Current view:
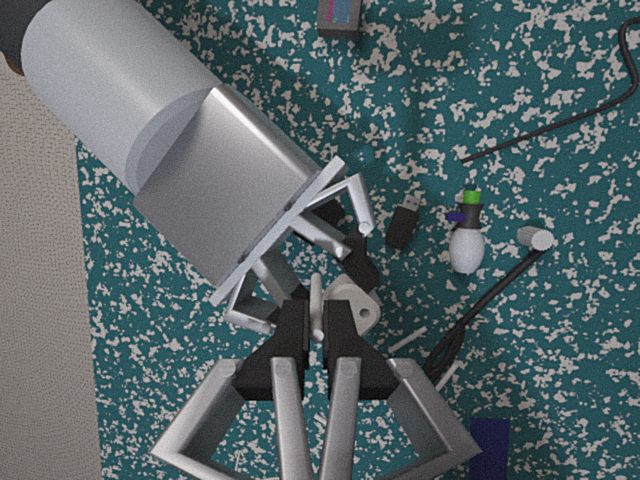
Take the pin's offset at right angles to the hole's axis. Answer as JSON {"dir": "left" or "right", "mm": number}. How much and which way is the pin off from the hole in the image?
{"dir": "left", "mm": 23.5}
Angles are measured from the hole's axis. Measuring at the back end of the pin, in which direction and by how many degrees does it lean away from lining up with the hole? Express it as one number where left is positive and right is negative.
-8°
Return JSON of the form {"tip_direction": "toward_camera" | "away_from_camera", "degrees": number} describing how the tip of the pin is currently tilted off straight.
{"tip_direction": "toward_camera", "degrees": 6}
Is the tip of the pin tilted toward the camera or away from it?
toward
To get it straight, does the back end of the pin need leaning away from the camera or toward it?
Toward the camera
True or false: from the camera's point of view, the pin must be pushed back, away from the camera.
True
